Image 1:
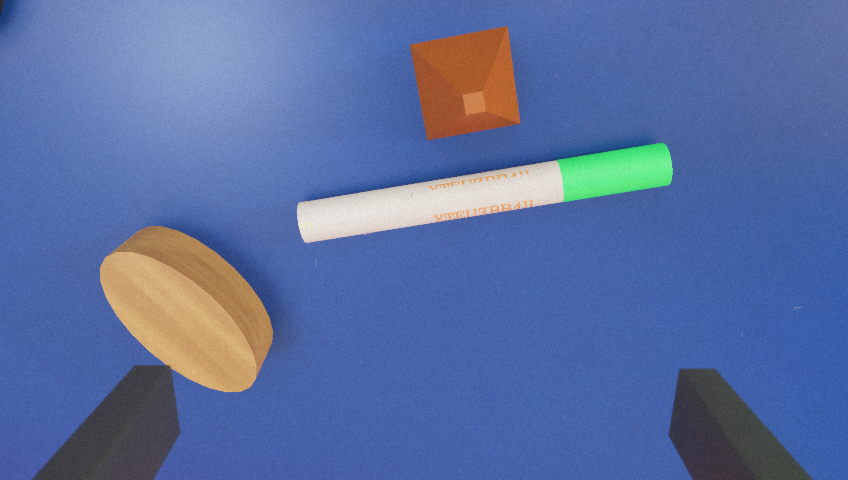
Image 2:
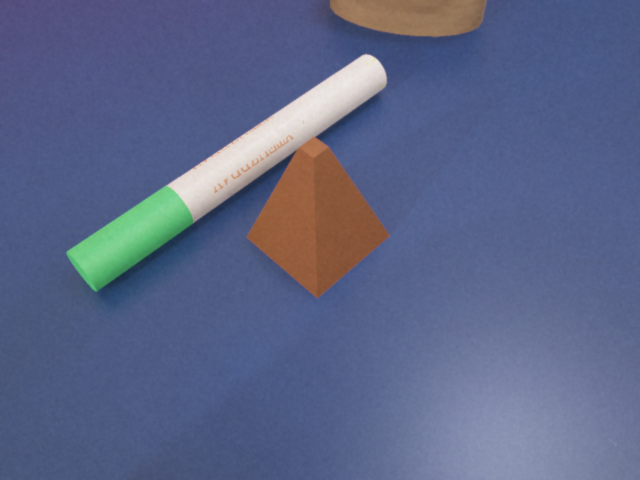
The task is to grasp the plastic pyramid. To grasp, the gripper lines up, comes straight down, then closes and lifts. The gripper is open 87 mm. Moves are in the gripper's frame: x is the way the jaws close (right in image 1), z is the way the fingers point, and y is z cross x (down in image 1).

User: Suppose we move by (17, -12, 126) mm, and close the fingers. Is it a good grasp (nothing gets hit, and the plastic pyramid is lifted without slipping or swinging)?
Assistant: No

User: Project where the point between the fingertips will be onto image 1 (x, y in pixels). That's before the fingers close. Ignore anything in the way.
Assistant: (474, 164)

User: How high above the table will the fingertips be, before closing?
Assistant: 27 mm

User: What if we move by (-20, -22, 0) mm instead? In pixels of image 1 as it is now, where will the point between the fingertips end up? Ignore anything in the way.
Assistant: (304, 283)

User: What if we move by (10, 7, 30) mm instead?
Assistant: (470, 349)

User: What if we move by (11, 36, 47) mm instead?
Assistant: (466, 415)

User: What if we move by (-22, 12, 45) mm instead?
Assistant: (333, 337)

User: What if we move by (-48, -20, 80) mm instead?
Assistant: (254, 175)

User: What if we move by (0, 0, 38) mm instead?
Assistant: (425, 306)
